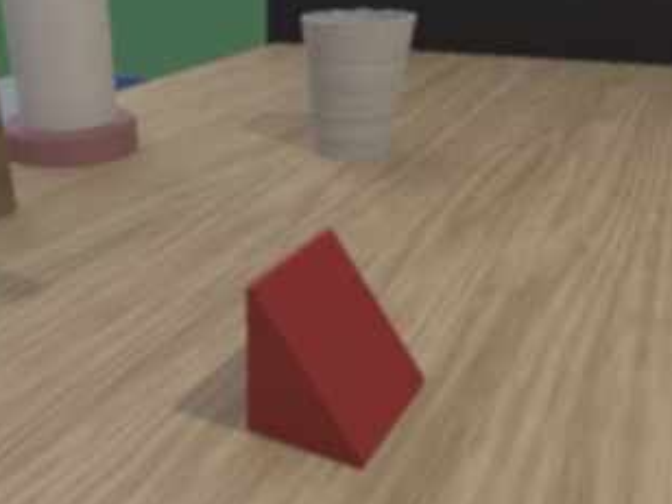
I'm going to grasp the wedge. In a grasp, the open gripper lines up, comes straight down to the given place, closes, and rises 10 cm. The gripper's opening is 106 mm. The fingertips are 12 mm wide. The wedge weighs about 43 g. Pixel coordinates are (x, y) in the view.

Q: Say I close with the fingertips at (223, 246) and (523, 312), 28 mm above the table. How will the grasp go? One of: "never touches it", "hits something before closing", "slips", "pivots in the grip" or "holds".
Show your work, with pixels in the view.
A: Way in: clear.
Between the pads: nothing. They close 3 mm to the side of it.
Answer: never touches it
